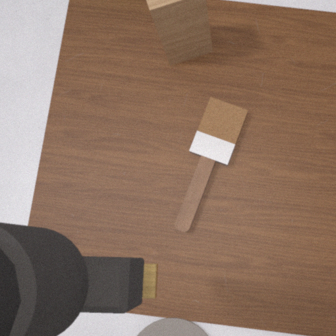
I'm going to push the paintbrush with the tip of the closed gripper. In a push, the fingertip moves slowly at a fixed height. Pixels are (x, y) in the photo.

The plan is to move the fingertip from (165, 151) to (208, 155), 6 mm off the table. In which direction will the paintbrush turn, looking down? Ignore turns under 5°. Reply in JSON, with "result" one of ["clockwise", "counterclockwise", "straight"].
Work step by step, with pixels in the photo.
In the photo, it goes mostly right.
The center of mass is at (210, 154).
The push's line passes through the center of mass.
Pushing right, through the center of mass, slides it with almost no turn.
Answer: {"result": "straight"}
